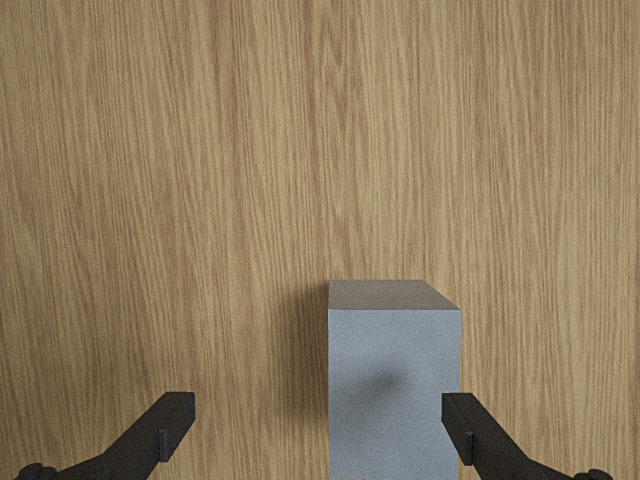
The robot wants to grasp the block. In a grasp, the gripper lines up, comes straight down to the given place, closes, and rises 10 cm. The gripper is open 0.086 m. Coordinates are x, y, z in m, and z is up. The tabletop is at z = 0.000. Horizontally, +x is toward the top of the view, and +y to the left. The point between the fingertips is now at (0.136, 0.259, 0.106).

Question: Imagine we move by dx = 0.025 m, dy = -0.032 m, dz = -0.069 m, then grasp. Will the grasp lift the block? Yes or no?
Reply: Yes

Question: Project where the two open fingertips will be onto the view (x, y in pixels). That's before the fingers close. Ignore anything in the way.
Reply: (302, 293) and (467, 292)

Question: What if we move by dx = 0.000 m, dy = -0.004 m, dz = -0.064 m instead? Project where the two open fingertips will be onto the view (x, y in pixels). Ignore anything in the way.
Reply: (247, 342) and (413, 342)

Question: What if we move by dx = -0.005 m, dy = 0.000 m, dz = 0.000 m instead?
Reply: (196, 418) and (440, 420)

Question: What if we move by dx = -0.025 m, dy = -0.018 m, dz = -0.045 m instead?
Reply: (267, 406) and (450, 407)

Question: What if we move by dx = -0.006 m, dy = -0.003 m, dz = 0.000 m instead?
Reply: (204, 421) and (448, 423)

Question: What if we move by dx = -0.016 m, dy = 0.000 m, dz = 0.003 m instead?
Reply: (194, 453) and (442, 455)

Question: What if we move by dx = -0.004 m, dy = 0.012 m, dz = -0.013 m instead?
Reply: (177, 397) and (399, 398)

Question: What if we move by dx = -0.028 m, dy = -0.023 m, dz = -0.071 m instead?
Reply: (285, 388) and (444, 389)

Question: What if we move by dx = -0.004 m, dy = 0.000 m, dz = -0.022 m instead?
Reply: (215, 386) and (425, 387)
